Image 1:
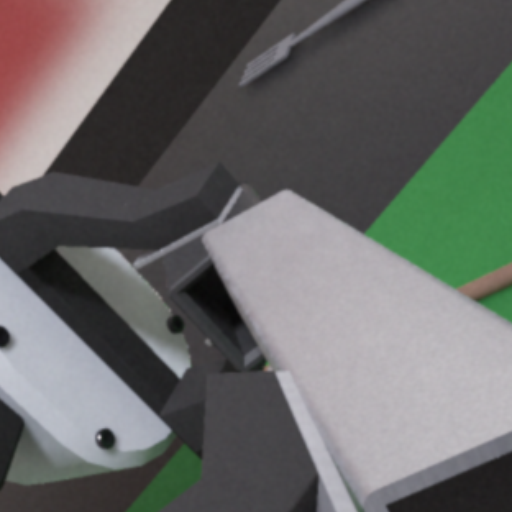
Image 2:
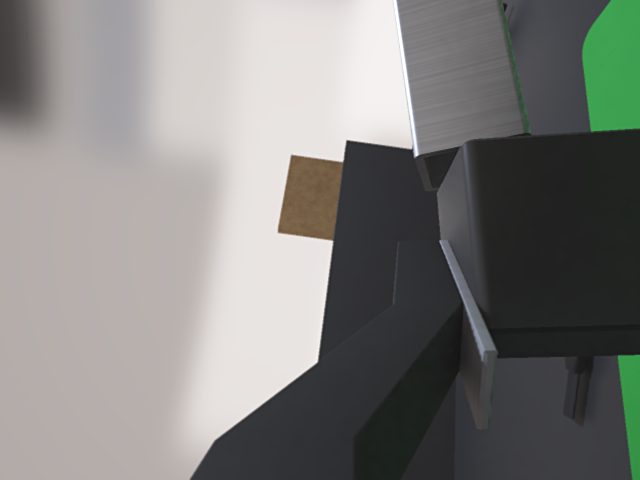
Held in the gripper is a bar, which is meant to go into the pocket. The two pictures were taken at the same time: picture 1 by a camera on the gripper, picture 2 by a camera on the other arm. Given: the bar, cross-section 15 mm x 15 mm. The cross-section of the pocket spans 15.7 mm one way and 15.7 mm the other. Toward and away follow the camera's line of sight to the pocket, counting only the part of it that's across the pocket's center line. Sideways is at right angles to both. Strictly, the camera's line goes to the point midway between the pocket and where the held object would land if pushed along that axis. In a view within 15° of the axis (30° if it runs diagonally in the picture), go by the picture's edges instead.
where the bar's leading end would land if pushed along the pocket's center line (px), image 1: [262, 249]

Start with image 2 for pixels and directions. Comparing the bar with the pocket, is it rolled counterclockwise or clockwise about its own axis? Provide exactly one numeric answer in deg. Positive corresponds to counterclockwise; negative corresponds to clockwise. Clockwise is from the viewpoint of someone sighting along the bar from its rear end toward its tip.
-13

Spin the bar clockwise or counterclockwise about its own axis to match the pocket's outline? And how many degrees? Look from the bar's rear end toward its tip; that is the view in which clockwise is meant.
counterclockwise, 13 degrees
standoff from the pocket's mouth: 2.5 mm
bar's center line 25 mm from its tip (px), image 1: [304, 297]
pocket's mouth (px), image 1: [254, 296]
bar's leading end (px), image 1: [265, 254]

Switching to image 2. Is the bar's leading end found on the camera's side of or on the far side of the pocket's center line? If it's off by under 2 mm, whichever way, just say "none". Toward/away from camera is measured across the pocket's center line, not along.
far side

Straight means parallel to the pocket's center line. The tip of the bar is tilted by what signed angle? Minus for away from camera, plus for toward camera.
+3°

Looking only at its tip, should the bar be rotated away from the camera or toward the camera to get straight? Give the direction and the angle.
Away from the camera, 3°

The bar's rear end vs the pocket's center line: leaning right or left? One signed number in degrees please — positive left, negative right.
+4

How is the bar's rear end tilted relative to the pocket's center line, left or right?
left
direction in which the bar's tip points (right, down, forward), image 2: [0.07, 0.96, -0.27]
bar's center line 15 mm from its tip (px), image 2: [456, 77]

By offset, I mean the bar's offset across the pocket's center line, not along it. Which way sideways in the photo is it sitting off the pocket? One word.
left

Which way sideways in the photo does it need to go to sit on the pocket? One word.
right
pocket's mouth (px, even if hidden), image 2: [526, 165]
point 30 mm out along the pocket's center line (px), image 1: [292, 378]

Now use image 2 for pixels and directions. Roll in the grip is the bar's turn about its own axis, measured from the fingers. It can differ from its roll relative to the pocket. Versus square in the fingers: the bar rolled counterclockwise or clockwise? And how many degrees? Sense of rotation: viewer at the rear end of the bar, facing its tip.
counterclockwise, 26 degrees
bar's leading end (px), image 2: [471, 165]
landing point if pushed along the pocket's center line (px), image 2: [473, 182]
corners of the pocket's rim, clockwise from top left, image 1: [185, 293], [263, 229], [323, 299], [245, 358]

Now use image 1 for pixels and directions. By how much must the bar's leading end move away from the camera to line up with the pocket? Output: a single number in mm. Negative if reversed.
+6.6

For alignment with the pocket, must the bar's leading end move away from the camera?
yes
